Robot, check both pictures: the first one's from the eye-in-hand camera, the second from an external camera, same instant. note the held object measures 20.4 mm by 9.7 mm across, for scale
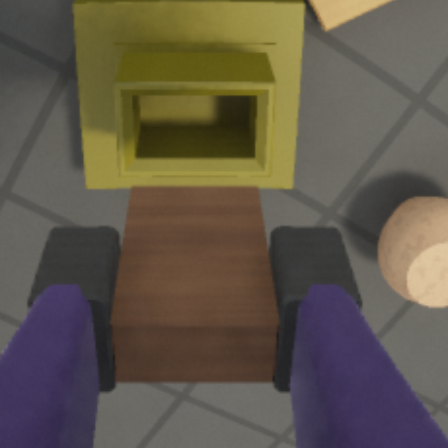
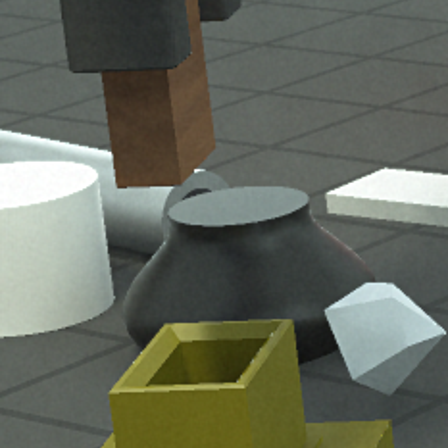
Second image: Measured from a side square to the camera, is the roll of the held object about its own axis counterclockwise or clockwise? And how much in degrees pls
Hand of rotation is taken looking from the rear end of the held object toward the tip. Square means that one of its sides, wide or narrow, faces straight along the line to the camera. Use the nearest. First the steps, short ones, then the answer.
Across its tip, its midline runs from (135, 169) to (199, 167)
Square to the camera, that would run from (134, 172) to (200, 164)
So it's rolled about 17° clockwise
So: 17° clockwise
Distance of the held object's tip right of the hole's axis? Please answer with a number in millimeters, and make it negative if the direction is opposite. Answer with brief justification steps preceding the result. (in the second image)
Tip at (167, 168), hole at (203, 353)
Gap along the axis ≈ 29.3 mm
Pushed straight in, it lands at (191, 353)
Its miss has a component of 12.0 px left
Scale that way ≈ 6.74 px/mm
Offset = 12.0 / 6.74 = 1.8 mm
So: -1.8
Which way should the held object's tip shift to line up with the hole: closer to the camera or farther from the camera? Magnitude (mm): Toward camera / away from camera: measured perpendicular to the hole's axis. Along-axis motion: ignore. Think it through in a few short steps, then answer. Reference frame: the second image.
The second image: tip at (167, 168), hole at (203, 353)
The first image: tip at (194, 211), hole at (194, 131)
Let g be the gap along the axis, d the offset away from the second image's camera, and s the offset to the right in the second image
s ≈ -1.8 mm
In the second image it looks 28.1 mm out along the axis: 0.95 g + 0.31 d = 28.1
In the first image it looks 0.0 mm across the axis (right is positive): -0.96 d - 0.28 s = 0.0
Solving: g = 29.4 mm, d = 0.5 mm
So: 0.5 mm closer
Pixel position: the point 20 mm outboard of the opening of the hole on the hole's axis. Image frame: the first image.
(194, 176)
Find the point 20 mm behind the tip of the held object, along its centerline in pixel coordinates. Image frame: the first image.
(194, 280)
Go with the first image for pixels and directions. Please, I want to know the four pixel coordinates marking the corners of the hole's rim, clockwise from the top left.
(131, 99), (258, 99), (255, 162), (134, 162)
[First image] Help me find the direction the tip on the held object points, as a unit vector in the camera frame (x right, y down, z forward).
[0.00, -0.60, 0.80]
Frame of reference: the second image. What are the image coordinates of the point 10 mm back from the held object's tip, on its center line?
(159, 103)
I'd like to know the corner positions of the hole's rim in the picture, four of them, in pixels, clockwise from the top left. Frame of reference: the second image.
(179, 329), (266, 325), (228, 378), (136, 382)
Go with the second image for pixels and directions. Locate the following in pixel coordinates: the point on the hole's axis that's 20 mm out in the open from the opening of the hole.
(187, 227)
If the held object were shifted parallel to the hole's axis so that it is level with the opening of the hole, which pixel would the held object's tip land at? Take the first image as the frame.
(194, 139)
